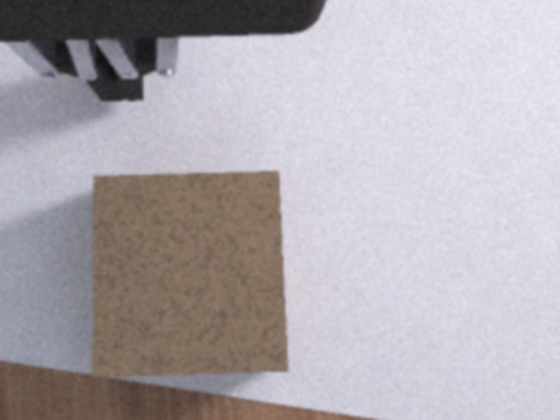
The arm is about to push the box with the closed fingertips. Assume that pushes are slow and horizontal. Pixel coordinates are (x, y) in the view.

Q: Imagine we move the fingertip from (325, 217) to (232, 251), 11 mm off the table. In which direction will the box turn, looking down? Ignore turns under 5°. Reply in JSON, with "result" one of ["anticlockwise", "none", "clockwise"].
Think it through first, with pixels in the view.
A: In the view, it goes mostly left.
The center of mass is at (189, 272).
The push's line passes through the center of mass.
Pushing left, through the center of mass, slides it with almost no turn.
Answer: {"result": "none"}
